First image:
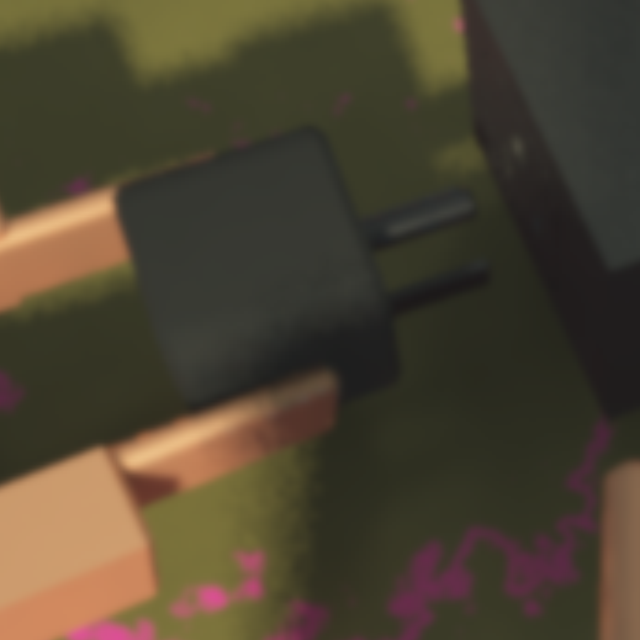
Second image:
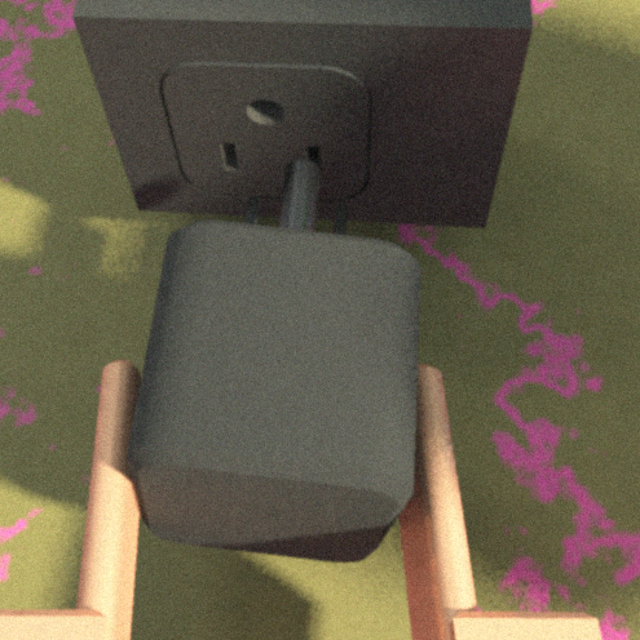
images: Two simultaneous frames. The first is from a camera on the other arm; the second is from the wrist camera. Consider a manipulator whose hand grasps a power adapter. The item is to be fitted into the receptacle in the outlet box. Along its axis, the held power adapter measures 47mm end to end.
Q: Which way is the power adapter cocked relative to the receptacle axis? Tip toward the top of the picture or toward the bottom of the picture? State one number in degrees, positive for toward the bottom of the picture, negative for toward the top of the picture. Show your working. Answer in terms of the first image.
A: Tip at (473, 219)
30 mm back along its center line: (276, 286)
If it were straight, that would be at (276, 286)
The difference has a component of 0.7 px toward the top of the picture
At about 7.01 px/mm, that's 0.7 / 7.01 = 0.1 mm
Its rear end leans asin(0.1 / 30) = 0° that way
So: 0
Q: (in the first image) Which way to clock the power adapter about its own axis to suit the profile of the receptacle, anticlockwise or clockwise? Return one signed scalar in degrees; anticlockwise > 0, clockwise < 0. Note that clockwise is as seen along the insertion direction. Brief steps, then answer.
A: Across its tip, its midline runs from (457, 179) to (491, 260)
Matched to the receptacle, that would run from (457, 182) to (491, 257)
So it's rolled about 7° clockwise
So: 7
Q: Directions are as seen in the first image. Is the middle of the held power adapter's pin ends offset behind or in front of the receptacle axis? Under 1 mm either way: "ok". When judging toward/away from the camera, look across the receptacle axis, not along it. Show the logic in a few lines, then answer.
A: The first image: tip at (473, 219), receptacle at (520, 173)
The second image: tip at (299, 191), receptacle at (268, 137)
Let g be the gap along the axis, d the offset away from the first image's camera, and s the offset downward in the first image
s ≈ 4.3 mm
In the first image it looks 8.7 mm out along the axis: 0.98 g + 0.18 d = 8.7
In the second image it looks 6.9 mm out along the axis: 0.8 g + 0.55 d + 0.24 s = 6.9
Solving: g = 9.4 mm, d = -3.1 mm
So: In front
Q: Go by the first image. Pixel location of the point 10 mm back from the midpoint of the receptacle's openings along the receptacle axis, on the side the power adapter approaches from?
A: (457, 194)
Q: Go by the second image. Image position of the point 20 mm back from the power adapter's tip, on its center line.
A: (285, 317)
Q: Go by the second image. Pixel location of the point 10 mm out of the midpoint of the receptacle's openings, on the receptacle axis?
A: (261, 194)
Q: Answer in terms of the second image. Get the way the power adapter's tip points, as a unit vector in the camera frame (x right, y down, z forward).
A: [0.11, -0.87, 0.48]
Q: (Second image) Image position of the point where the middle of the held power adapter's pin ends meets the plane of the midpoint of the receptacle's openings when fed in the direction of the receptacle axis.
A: (305, 138)
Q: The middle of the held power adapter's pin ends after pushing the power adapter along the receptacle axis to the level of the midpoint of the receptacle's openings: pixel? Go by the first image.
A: (533, 199)
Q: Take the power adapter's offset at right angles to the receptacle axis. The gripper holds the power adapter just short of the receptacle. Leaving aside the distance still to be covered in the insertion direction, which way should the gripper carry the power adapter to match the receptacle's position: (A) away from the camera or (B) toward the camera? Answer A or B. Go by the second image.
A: A
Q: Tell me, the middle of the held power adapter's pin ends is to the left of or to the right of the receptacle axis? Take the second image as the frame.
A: Right
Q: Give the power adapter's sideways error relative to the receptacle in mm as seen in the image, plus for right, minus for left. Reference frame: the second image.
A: +5.3 mm
